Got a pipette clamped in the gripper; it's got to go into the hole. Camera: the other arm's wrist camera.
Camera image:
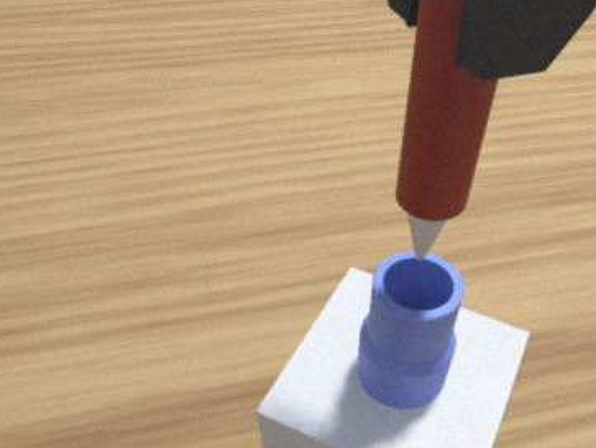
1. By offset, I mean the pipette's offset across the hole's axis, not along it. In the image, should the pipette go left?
No
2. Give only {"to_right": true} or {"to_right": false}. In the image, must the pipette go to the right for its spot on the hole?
{"to_right": true}
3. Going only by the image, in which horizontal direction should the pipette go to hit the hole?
Rightward
